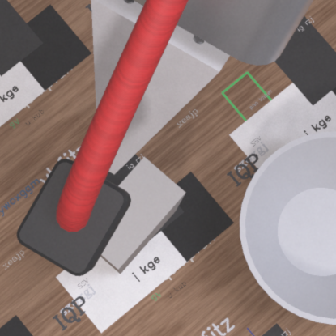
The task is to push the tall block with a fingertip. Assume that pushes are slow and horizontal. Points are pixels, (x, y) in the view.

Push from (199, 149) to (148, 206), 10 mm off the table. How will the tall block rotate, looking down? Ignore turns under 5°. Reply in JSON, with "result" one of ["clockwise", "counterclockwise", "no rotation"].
{"result": "no rotation"}
